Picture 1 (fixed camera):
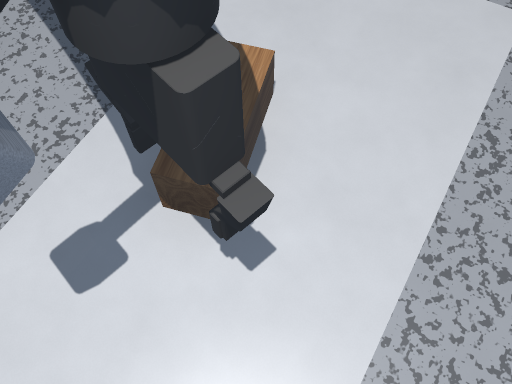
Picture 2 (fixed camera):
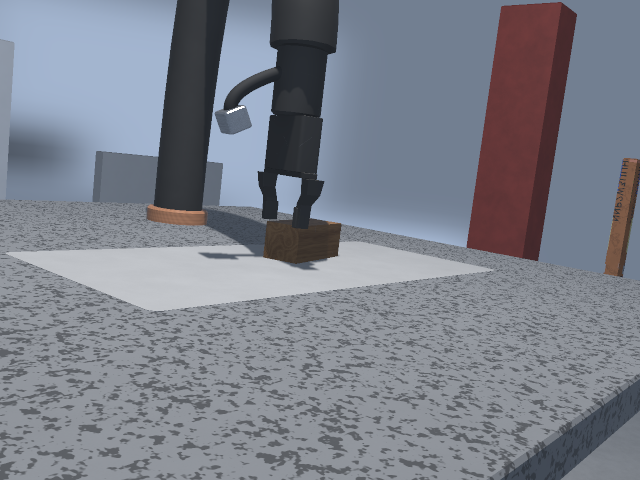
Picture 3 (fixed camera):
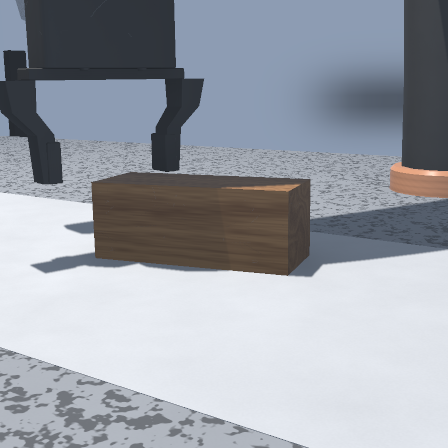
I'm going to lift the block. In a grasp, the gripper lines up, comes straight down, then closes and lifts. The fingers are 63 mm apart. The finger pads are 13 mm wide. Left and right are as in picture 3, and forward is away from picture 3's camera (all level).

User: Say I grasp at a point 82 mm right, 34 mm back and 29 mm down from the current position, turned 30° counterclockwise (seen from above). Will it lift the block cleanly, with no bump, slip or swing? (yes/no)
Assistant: yes
